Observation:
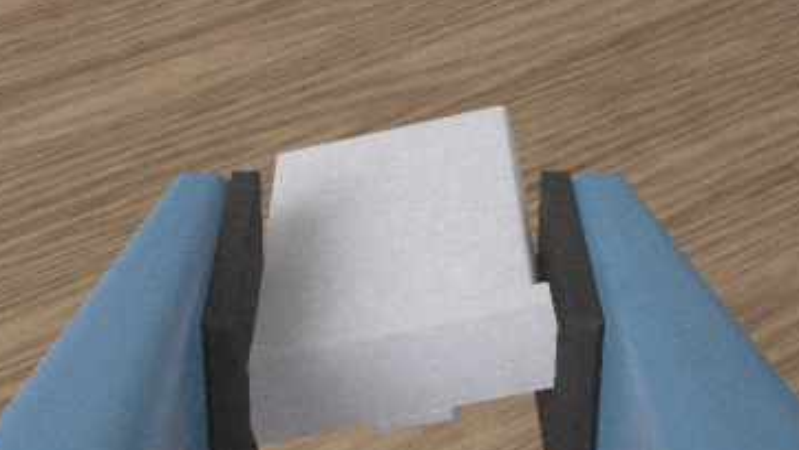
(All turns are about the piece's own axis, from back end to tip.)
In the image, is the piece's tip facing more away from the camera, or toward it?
Away

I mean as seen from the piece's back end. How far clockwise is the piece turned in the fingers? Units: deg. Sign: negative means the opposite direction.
-14

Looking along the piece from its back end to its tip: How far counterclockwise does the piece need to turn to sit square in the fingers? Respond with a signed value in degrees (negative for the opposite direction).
-14
